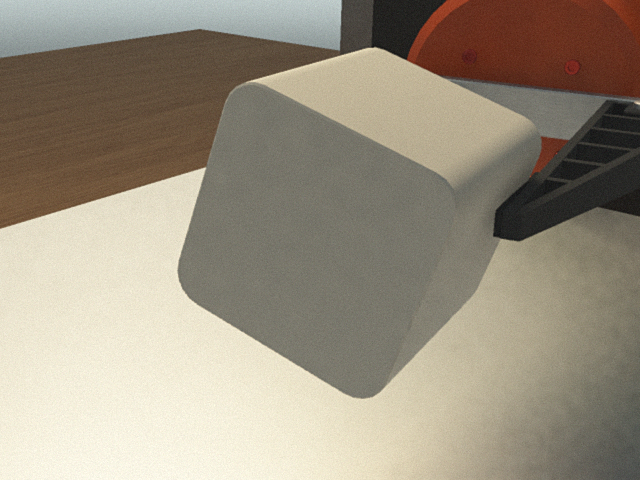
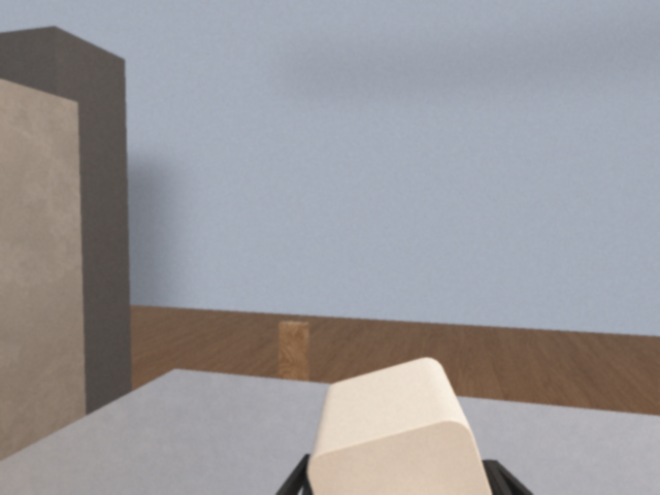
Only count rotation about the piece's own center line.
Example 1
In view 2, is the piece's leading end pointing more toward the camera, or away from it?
away

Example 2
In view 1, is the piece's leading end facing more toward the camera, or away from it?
toward

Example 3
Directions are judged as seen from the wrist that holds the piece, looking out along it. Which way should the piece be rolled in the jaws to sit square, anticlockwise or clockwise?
clockwise

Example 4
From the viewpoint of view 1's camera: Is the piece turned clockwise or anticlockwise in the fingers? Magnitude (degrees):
clockwise, 18.0°

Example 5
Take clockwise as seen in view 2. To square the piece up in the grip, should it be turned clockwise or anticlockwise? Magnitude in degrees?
clockwise, 18.0°

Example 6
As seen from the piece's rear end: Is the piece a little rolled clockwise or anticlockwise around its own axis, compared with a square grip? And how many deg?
anticlockwise, 18.0°
